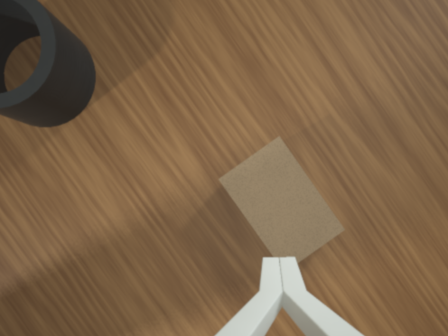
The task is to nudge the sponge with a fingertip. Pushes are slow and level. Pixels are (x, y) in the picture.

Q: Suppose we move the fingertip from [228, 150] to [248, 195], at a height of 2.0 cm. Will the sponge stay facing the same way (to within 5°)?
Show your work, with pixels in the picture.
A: In the picture, it goes mostly down.
The center of mass is at [280, 204].
The push's line passes left of the center of mass.
Pushing down, left of the center of mass, turns it counterclockwise.
Answer: No.
